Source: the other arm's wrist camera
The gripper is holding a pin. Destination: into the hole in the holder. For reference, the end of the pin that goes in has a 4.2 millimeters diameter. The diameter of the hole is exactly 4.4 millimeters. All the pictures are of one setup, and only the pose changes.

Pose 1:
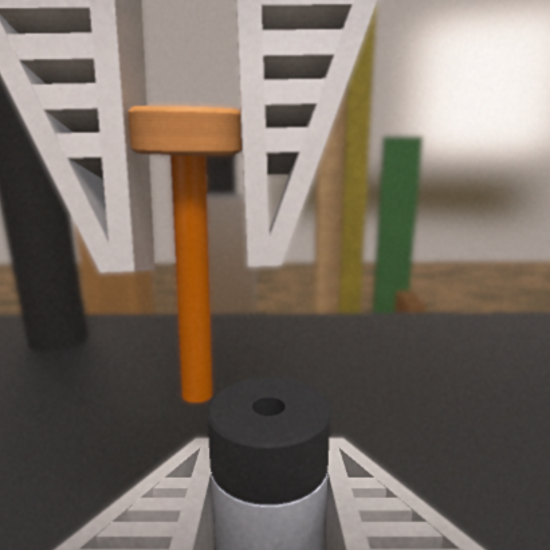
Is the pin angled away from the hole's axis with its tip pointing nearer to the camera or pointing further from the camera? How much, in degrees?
Nearer, 1°
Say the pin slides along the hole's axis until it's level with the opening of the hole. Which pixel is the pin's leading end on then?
(197, 396)

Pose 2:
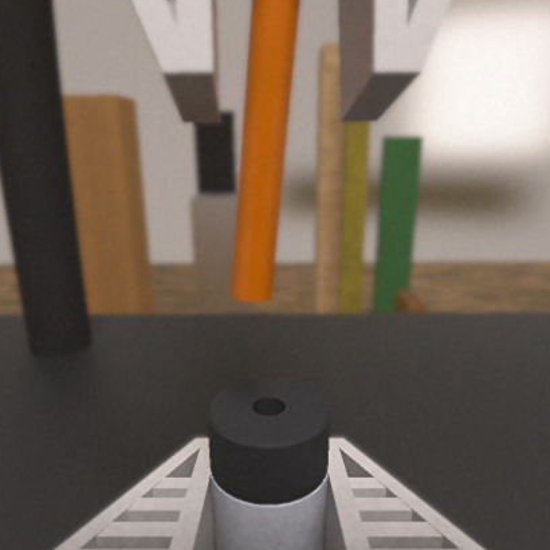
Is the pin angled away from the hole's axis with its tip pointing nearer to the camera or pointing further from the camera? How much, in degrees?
Nearer, 5°
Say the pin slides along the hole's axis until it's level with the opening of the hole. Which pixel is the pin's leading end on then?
(254, 450)

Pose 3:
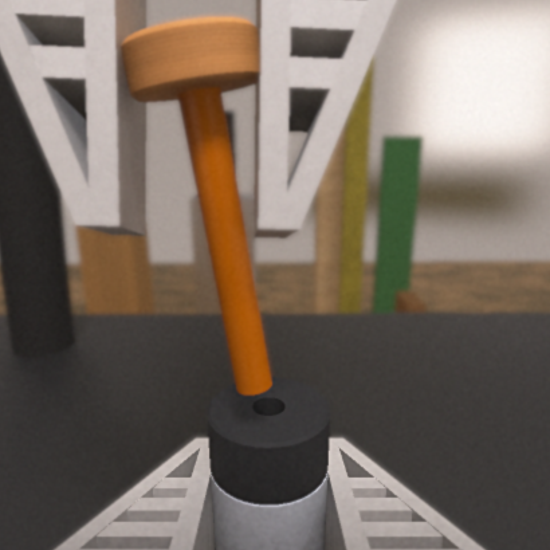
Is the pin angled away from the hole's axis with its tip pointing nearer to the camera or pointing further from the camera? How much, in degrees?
Nearer, 2°
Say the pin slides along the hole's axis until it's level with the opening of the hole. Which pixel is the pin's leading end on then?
(255, 434)

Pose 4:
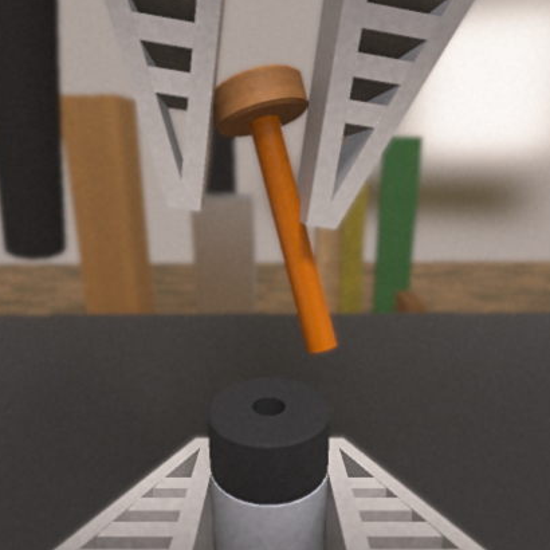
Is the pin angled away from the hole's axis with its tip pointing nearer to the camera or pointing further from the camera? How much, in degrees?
Nearer, 15°
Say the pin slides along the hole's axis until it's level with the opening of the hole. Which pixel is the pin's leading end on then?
(320, 384)

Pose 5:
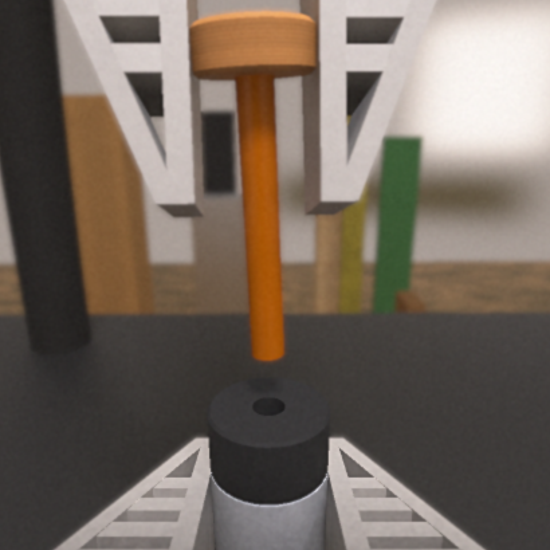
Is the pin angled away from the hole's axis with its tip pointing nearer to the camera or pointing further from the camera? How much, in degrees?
0°
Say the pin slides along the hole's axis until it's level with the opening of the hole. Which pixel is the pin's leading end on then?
(268, 406)

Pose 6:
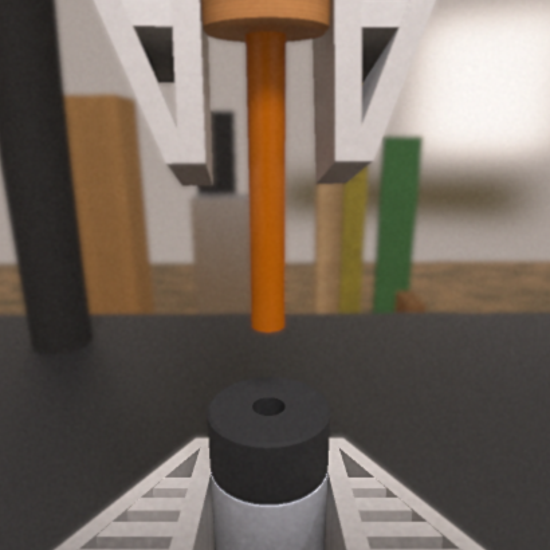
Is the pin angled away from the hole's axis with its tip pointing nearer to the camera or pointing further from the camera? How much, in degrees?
0°
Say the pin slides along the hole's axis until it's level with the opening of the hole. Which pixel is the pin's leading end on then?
(268, 406)

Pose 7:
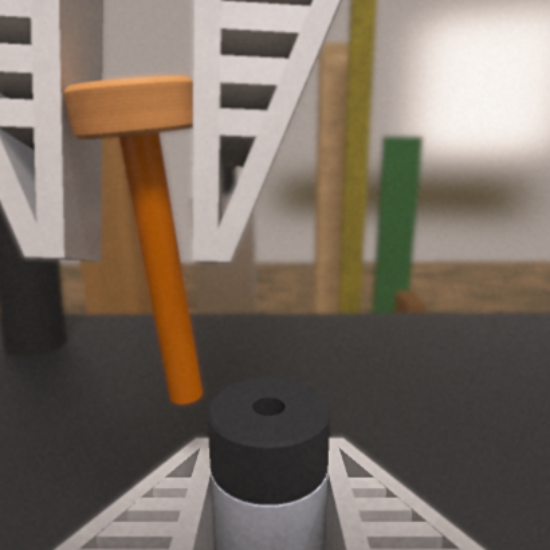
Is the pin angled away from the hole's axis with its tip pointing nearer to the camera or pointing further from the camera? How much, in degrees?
Further, 1°
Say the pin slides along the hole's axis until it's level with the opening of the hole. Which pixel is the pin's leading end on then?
(187, 412)

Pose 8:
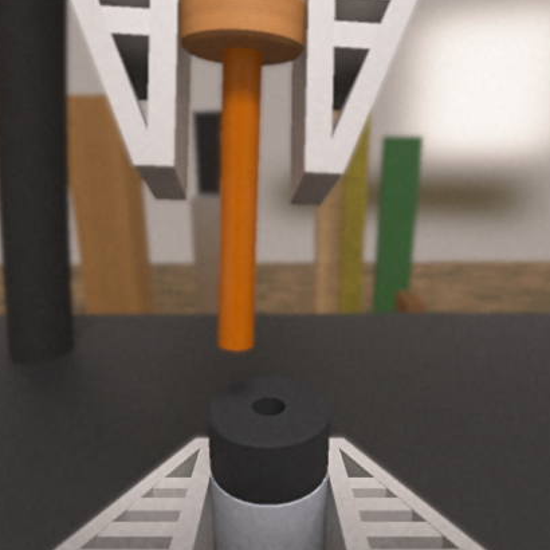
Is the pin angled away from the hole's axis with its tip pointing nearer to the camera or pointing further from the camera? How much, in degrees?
Nearer, 7°
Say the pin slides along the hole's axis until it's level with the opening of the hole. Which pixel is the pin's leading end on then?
(238, 418)
